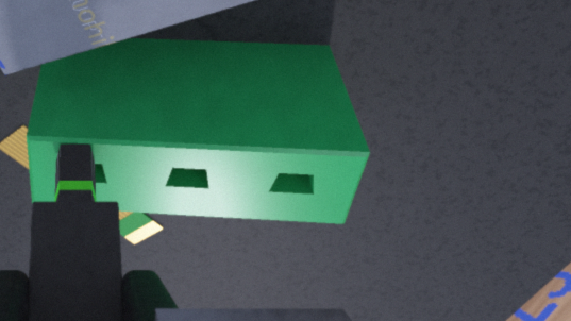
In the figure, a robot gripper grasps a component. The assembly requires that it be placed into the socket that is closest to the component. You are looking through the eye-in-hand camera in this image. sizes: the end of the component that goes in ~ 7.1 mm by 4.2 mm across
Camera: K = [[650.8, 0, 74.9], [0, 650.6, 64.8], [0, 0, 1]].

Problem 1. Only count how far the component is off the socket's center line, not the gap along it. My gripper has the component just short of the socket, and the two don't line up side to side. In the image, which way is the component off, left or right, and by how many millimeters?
Left, 2.3 mm

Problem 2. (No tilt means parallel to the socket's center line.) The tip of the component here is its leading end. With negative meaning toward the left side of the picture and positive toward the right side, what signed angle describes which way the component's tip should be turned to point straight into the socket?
+5°

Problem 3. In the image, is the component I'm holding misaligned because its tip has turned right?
No

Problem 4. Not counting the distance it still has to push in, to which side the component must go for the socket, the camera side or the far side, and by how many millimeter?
To the far side, 5.5 mm.

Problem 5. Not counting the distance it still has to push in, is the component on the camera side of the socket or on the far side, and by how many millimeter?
On the camera side, 5.5 mm.

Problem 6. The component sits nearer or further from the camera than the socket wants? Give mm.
Nearer, 5.5 mm.
